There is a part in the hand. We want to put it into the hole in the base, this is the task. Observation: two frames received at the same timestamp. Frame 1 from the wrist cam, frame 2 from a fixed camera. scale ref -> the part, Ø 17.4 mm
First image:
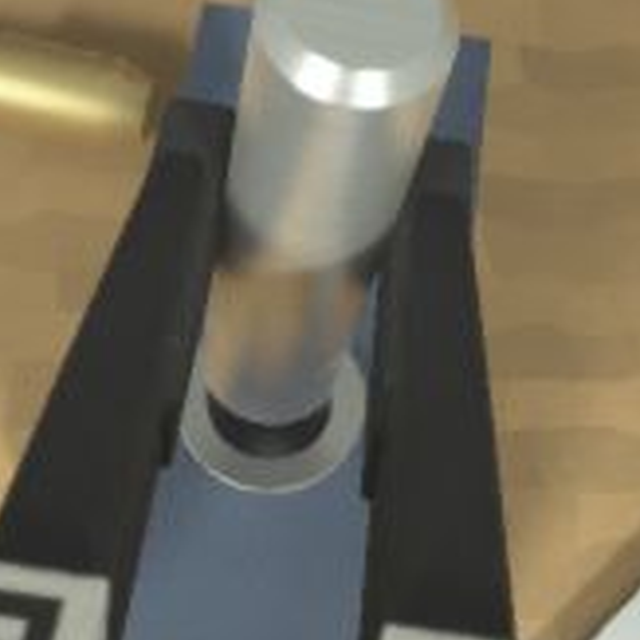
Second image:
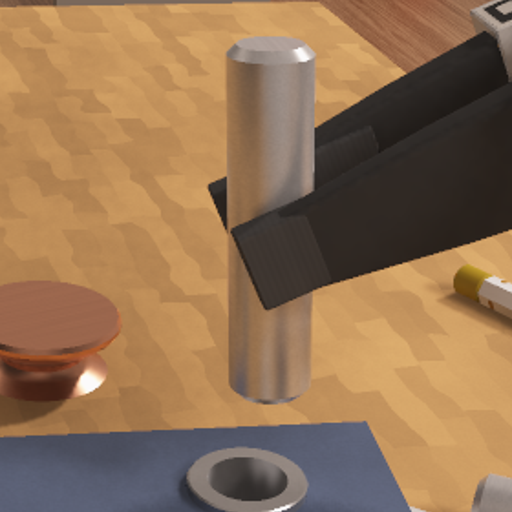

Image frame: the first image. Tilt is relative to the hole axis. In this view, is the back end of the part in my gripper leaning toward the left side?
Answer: No
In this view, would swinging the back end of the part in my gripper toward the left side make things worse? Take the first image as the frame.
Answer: No
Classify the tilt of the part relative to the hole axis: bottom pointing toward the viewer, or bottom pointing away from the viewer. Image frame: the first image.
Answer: toward
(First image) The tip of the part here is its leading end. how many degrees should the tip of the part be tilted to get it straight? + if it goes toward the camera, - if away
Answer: -2.5°
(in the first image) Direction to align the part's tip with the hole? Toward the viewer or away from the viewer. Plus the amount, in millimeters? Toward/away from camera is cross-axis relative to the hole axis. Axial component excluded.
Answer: away, 3 mm
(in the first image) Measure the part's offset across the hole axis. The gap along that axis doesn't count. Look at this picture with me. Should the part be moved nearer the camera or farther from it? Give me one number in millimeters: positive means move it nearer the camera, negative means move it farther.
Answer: -3 mm
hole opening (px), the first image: (270, 397)
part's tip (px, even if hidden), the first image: (269, 363)
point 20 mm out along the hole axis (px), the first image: (270, 343)
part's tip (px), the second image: (270, 390)
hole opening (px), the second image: (247, 478)
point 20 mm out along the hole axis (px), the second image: (254, 399)
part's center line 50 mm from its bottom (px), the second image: (270, 163)
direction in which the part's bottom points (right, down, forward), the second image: [-0.01, 0.92, 0.40]
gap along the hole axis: 22 mm
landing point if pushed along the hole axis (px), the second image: (262, 477)
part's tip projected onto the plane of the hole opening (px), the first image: (269, 420)
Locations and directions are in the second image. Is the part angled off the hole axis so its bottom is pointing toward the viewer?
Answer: yes
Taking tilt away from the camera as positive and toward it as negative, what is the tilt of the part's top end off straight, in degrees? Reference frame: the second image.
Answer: +4.4°
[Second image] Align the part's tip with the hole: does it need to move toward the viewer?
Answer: yes
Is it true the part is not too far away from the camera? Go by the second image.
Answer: No
